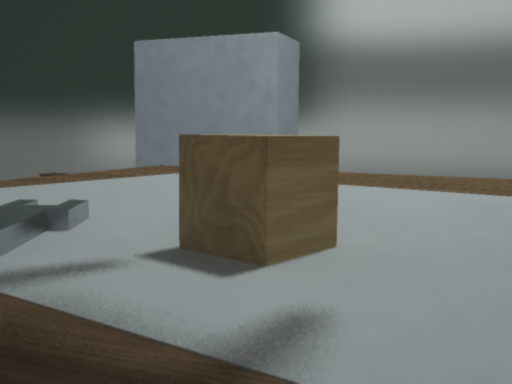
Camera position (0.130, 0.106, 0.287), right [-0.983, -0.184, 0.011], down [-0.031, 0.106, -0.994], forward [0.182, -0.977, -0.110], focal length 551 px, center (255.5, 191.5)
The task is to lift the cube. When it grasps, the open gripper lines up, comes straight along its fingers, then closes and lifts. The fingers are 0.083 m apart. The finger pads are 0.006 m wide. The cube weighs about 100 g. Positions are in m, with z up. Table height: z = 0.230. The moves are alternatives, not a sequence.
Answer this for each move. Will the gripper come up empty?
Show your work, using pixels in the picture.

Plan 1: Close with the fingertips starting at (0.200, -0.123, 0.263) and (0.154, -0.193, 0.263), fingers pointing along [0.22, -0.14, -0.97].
Open fingertips: (193, 187) and (312, 177)
Their height above the table: 0.033 m
Way in: clear.
The fingers overlap it by 0.024 m from their tips.
Width at the pads: 0.055 m
Once gripped, the pads press on it head-on.
Weight: about 100 g
Center of mass: (259, 191)
The pads can hold that.
Answer: No.

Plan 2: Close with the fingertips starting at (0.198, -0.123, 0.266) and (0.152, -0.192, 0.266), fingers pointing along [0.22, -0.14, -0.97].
Open fingertips: (197, 179) and (316, 171)
Their height above the table: 0.036 m
Way in: clear.
The fingers overlap it by 0.021 m from their tips.
Width at the pads: 0.055 m
Once gripped, the pads press on it head-on.
Weight: about 100 g
Center of mass: (259, 191)
The pads can hold that.
Answer: No.

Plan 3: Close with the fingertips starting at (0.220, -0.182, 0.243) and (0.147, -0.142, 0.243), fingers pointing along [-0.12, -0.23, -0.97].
Open fingertips: (189, 212) and (316, 230)
Their height above the table: 0.013 m
Way in: clear.
The fingers overlap it by 0.045 m from their tips.
Width at the pads: 0.055 m
Once gripped, the pads press on it head-on.
Weight: about 100 g
Center of mass: (259, 191)
The pads can hold that.
Answer: No.
